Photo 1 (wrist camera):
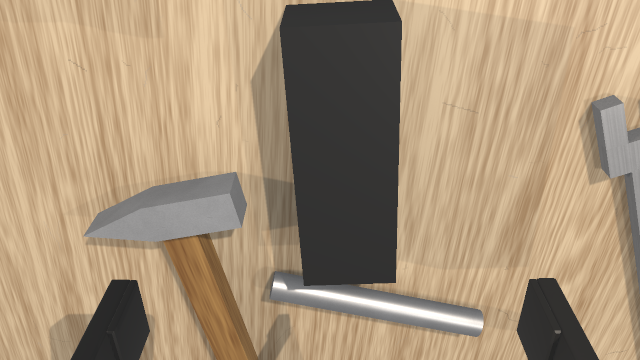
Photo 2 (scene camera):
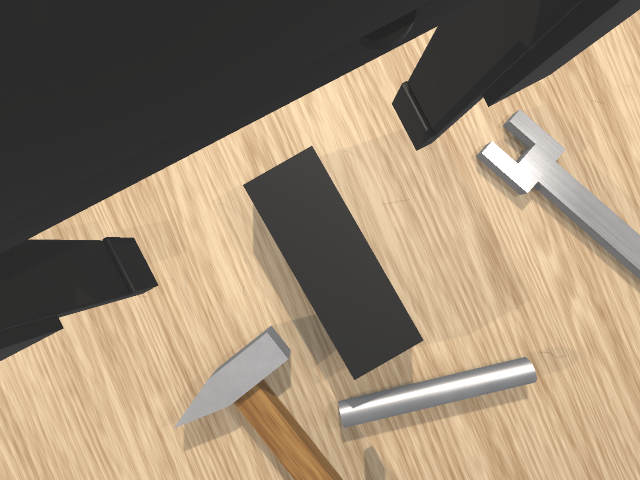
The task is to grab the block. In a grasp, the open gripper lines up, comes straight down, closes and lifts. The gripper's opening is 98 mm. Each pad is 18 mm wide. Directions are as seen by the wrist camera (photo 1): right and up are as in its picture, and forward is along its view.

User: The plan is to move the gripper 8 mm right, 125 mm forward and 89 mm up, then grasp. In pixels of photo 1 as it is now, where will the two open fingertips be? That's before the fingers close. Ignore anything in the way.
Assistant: (244, 66) and (443, 64)

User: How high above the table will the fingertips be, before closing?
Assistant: 20 mm

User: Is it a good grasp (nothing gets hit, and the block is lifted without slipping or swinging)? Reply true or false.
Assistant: true
